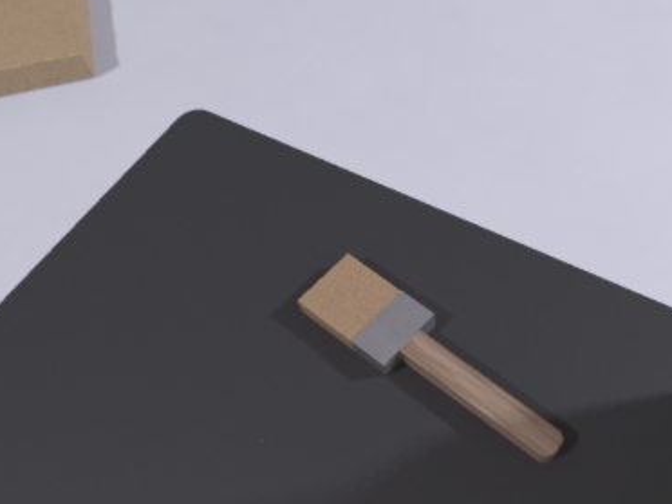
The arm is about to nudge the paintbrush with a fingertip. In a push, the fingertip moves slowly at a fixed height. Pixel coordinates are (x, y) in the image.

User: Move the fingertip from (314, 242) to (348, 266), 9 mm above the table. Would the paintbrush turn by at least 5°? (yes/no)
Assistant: no
